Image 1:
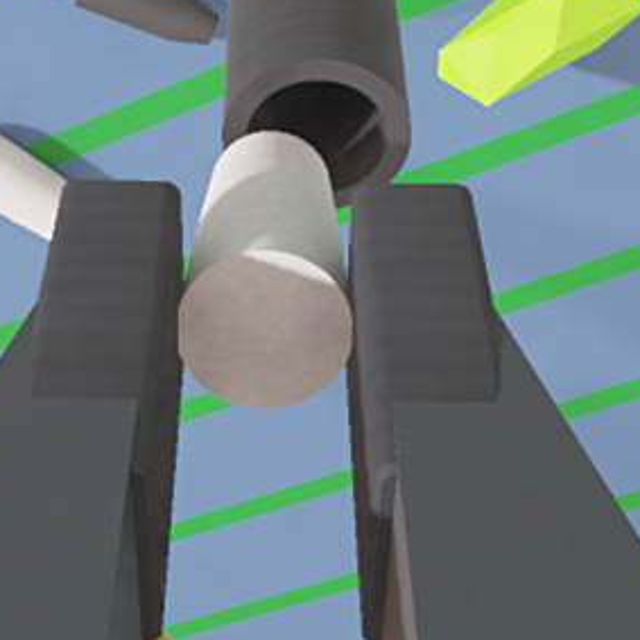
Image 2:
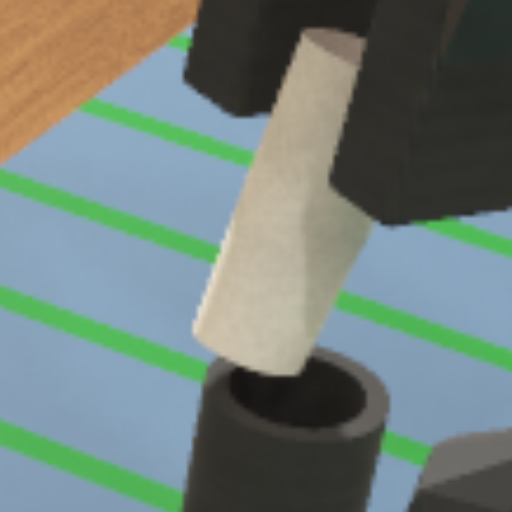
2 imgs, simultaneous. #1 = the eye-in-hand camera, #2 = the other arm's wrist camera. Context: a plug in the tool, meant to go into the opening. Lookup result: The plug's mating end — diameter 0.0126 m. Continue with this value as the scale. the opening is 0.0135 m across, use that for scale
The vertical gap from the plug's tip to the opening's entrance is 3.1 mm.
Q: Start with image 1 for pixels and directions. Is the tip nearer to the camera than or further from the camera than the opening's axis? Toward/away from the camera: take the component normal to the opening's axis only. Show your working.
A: Image 1: tip at x=270, y=187, opening at x=316, y=138
Image 2: tip at x=246, y=349, opening at x=297, y=390
Let g be the gap along the axis, d the offset away from image 1's camera, and s the offset to the right in image 1
s ≈ -4.4 mm
In image 1 it looks 4.4 mm out along the axis: 0.6 g + 0.8 d + 0.02 s = 4.4
In image 2 it looks 3.0 mm out along the axis: 0.86 g - 0.37 d - 0.36 s = 3.0
Solving: g = 3.1 mm, d = 3.3 mm
Answer: further
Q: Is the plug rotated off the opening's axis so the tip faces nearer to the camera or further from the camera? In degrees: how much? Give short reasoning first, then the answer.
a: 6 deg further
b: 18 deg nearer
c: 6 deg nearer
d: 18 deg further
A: Tip at x=270, y=187
20 mm back along its center line: x=266, y=277
If it were straight, that would be at x=269, y=337
The difference has a component of 52.7 px nearer to the camera
At about 8.69 px/mm, that's 52.7 / 8.69 = 6.1 mm
Its tail end leans asin(6.1 / 20) = 18° that way, so its tip points further from the camera
Answer: d
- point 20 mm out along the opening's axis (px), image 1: x=321, y=282
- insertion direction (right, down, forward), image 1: [0.01, -0.67, 0.75]
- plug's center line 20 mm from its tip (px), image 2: x=329, y=156
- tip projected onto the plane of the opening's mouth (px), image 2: x=241, y=376
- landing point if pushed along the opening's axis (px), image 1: x=270, y=167
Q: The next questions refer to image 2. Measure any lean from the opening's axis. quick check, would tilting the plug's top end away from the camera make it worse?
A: yes
